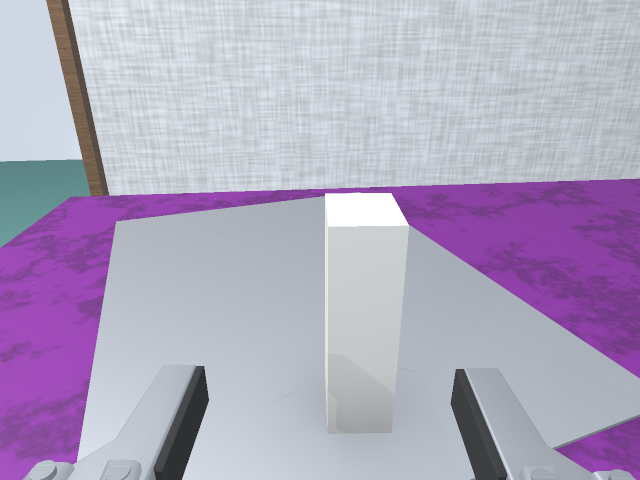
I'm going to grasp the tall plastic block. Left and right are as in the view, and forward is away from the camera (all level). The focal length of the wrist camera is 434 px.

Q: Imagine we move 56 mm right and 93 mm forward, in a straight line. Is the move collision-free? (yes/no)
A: no
